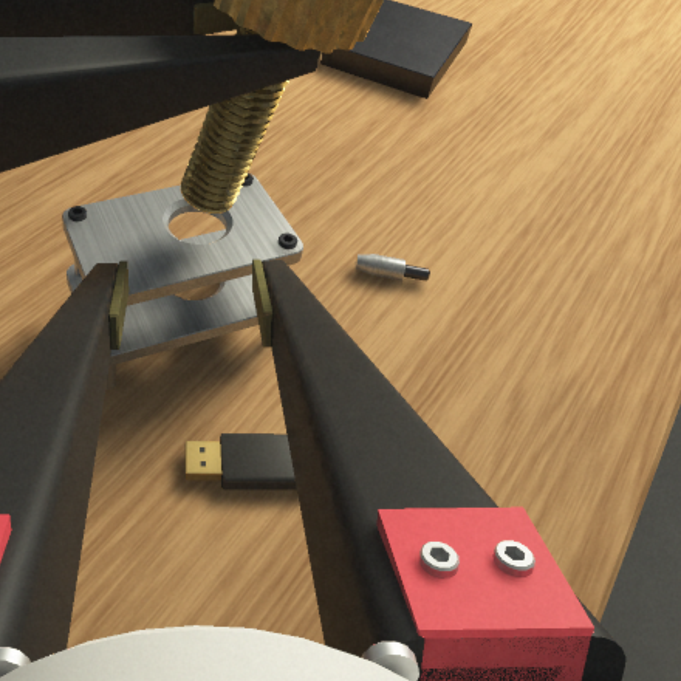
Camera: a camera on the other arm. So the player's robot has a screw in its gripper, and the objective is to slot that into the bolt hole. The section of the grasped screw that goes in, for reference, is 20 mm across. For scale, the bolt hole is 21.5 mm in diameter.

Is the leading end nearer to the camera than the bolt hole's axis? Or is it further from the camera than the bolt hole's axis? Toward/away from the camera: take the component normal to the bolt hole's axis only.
Nearer
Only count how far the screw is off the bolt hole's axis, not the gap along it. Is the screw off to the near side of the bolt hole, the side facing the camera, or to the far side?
near
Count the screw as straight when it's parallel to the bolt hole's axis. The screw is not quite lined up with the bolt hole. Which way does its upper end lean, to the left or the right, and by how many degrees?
To the right, 13°
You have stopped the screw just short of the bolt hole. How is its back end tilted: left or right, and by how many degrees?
Right, 13°
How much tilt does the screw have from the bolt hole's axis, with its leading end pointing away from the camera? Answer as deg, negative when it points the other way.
2
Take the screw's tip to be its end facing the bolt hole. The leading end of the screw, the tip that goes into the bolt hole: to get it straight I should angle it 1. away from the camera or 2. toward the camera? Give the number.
2
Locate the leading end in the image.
(207, 194)
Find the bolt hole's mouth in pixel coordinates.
(197, 220)
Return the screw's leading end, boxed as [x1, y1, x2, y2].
[181, 176, 232, 213]
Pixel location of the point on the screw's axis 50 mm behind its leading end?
(254, 75)
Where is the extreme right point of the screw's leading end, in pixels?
(232, 200)
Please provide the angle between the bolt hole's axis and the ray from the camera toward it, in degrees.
48°
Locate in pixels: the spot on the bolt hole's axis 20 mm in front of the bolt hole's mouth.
(201, 176)
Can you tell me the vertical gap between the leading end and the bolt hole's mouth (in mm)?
16.6 mm
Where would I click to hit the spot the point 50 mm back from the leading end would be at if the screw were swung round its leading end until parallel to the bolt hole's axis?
(218, 65)
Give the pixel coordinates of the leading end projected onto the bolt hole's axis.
(200, 184)
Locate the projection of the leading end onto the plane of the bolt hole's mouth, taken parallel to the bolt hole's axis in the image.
(203, 230)
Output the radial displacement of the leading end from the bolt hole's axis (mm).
5.7 mm
